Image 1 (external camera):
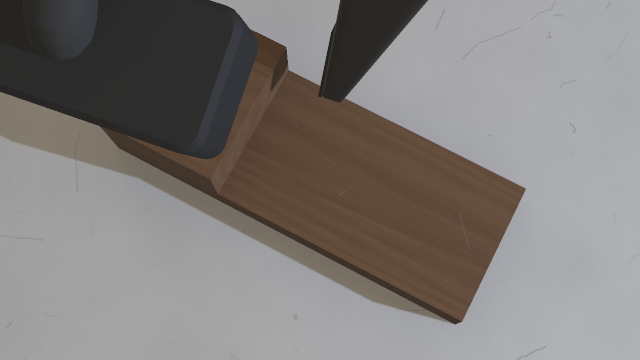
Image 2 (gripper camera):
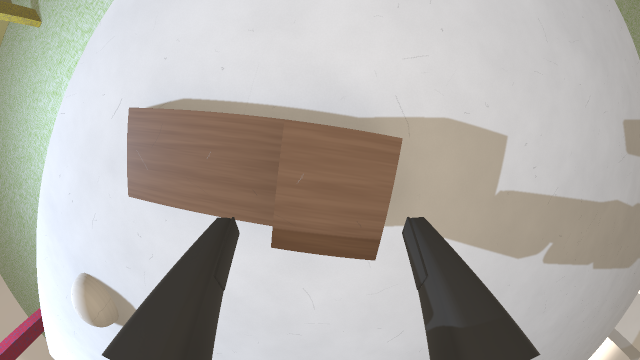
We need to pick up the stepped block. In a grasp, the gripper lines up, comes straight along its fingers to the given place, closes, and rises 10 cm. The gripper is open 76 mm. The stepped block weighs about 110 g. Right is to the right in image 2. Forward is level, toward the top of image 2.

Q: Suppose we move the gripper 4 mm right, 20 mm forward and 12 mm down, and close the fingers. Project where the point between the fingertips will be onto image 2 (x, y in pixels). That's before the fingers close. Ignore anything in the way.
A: (330, 176)

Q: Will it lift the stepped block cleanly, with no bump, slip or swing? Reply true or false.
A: true
